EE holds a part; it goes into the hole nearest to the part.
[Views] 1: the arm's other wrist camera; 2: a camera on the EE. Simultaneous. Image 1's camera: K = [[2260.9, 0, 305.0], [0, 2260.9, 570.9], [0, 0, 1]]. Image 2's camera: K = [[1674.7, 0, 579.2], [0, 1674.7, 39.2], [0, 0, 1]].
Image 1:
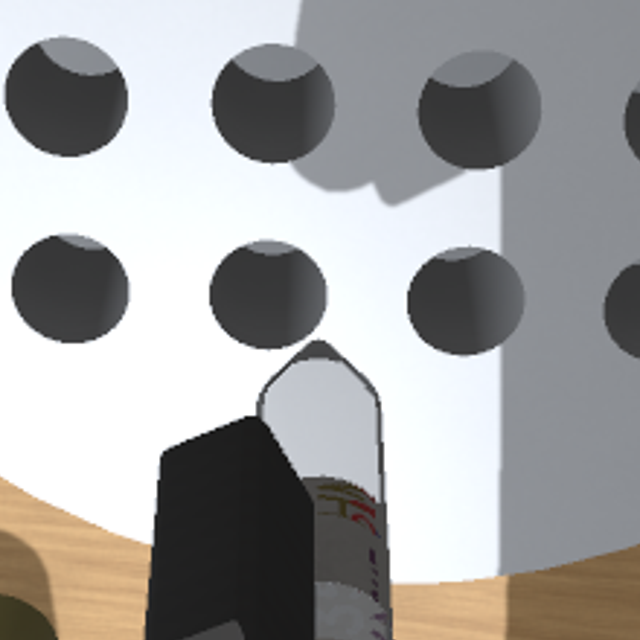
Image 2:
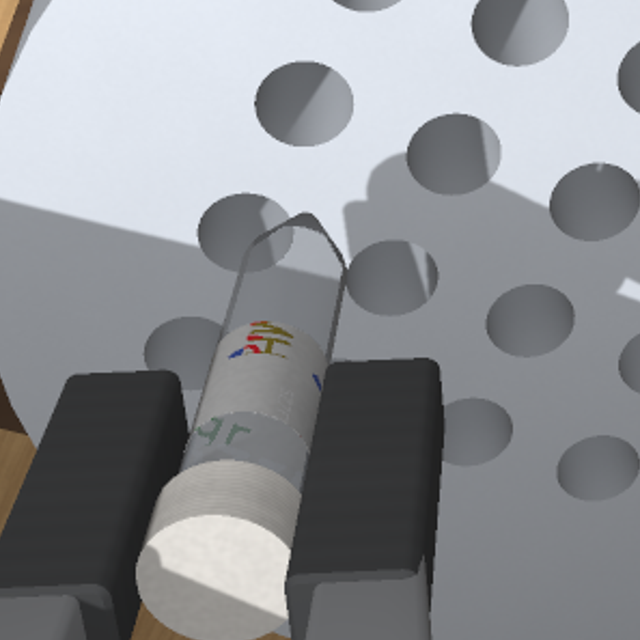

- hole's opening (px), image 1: (268, 295)
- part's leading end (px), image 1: (318, 352)
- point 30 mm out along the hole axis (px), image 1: (262, 431)
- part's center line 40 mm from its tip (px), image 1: (320, 623)
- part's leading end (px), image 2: (305, 223)
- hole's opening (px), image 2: (304, 104)
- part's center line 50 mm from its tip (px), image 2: (233, 523)
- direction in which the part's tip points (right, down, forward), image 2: [-0.02, -0.41, 0.91]
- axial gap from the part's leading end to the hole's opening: 17.9 mm
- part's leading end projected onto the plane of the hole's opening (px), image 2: (306, 142)
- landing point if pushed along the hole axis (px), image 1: (317, 276)
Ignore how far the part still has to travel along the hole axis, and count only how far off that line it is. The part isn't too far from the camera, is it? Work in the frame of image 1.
No, it isn't.
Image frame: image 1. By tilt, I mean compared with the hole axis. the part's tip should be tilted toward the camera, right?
no
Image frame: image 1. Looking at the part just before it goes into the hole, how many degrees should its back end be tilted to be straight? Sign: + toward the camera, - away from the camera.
+7°
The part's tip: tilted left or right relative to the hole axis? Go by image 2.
right
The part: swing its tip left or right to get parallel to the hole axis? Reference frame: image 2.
left
